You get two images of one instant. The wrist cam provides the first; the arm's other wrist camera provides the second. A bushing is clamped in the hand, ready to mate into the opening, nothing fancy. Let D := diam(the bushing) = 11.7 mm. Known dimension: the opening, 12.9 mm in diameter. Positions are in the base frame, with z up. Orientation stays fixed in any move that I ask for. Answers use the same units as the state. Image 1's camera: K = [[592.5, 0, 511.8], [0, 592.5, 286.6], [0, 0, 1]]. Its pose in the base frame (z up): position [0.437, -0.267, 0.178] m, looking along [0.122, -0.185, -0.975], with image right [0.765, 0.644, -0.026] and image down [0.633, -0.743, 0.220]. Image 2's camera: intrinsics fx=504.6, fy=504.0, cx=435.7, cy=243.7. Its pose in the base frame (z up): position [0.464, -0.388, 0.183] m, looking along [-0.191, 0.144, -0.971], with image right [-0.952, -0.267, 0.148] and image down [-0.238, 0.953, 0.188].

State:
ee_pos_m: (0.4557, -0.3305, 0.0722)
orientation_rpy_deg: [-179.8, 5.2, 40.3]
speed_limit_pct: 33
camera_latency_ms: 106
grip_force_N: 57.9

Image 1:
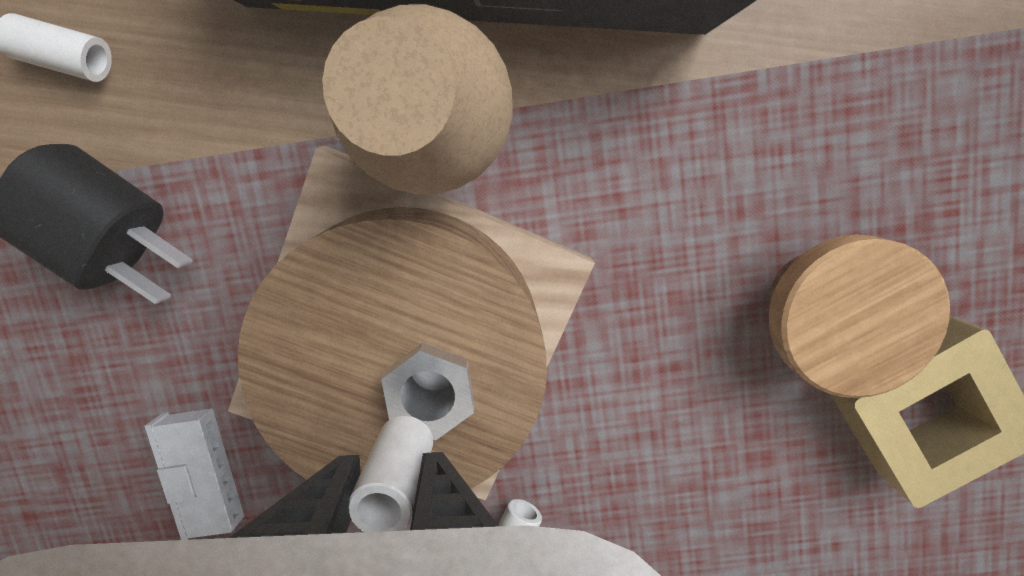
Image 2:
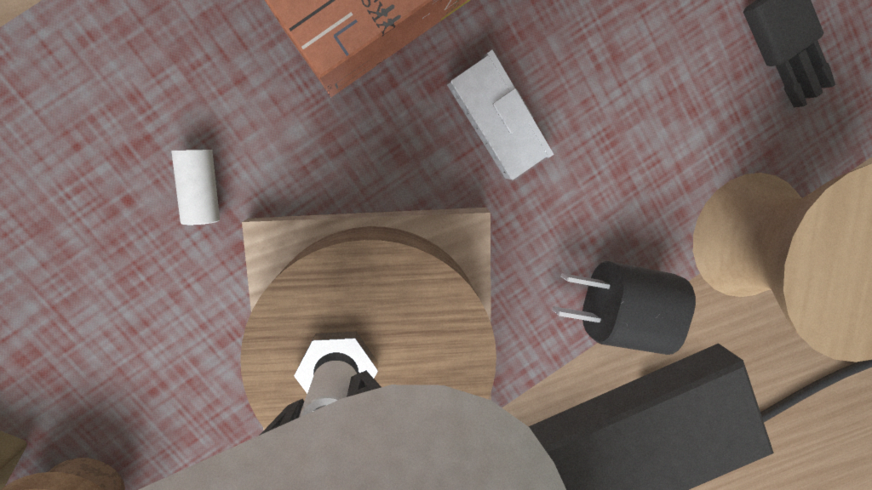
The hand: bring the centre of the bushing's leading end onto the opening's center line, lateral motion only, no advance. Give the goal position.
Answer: (0.4561, -0.3259, 0.0721)
